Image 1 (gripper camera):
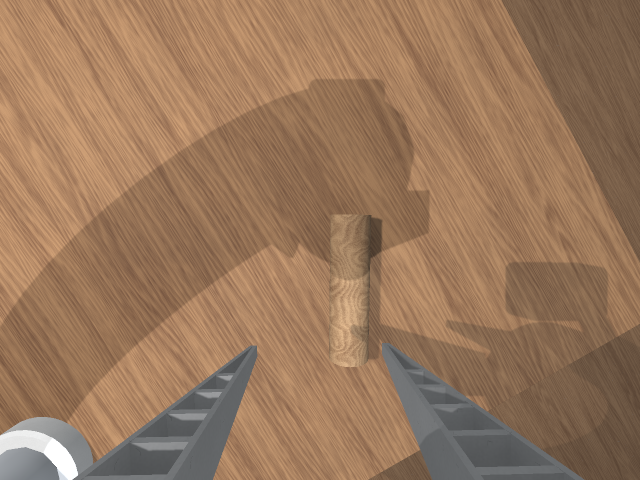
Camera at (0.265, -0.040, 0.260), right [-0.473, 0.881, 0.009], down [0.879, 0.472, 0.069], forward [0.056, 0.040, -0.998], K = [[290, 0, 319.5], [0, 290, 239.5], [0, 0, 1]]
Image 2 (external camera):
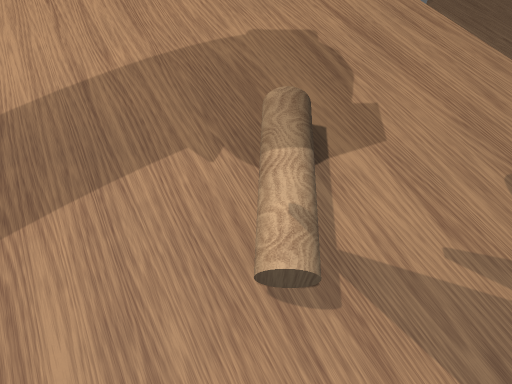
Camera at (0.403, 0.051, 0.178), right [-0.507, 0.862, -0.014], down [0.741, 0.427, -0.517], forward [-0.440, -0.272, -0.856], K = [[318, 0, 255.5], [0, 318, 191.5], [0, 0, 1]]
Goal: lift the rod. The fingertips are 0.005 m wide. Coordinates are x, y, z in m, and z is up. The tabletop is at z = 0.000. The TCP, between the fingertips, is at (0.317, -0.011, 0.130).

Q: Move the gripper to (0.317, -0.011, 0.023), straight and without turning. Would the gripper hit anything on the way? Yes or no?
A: Yes

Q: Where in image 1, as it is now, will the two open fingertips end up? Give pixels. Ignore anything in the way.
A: (283, 293) and (353, 291)
